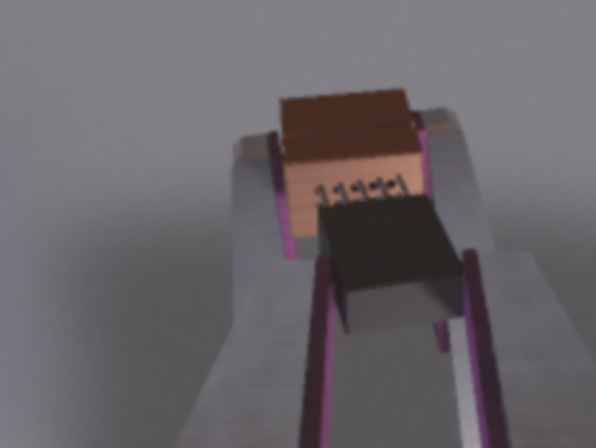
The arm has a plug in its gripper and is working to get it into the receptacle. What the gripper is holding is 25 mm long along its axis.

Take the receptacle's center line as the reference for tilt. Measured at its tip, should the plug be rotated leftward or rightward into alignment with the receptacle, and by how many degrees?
Rightward, 6.4°
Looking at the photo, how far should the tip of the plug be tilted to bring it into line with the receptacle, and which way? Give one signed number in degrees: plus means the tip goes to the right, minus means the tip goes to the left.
6.4°
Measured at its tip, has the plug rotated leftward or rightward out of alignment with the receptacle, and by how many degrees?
Leftward, 6.4°
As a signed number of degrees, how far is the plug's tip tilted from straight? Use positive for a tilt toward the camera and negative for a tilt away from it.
+2.1°
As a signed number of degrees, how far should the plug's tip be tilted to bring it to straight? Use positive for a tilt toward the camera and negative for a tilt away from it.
-2.1°
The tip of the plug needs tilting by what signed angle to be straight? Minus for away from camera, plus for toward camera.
-2.1°
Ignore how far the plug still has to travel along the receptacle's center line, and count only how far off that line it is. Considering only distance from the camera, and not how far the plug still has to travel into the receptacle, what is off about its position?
It is too close to the camera
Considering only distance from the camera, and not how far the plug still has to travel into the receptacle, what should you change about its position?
Move it farther from the camera
